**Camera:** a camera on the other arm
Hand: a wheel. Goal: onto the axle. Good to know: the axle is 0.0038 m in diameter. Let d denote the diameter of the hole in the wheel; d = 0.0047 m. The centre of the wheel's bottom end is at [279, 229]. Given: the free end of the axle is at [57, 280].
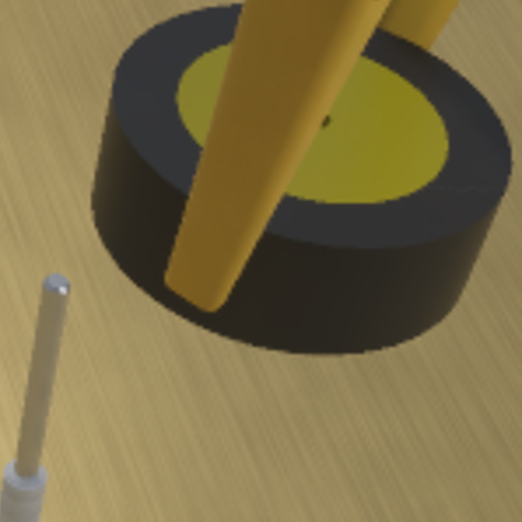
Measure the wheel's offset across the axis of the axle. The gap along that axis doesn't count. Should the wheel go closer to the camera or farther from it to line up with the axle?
Closer
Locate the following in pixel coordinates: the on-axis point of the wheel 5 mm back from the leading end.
[288, 198]
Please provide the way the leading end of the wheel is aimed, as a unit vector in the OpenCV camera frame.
[-0.13, 0.62, 0.77]
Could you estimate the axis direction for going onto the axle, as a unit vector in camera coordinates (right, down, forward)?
[-0.11, 0.60, 0.79]
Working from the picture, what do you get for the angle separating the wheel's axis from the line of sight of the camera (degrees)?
54.5 degrees
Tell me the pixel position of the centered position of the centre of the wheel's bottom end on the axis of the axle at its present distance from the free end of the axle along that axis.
[63, 244]
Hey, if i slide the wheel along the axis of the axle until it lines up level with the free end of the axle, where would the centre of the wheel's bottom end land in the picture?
[268, 264]
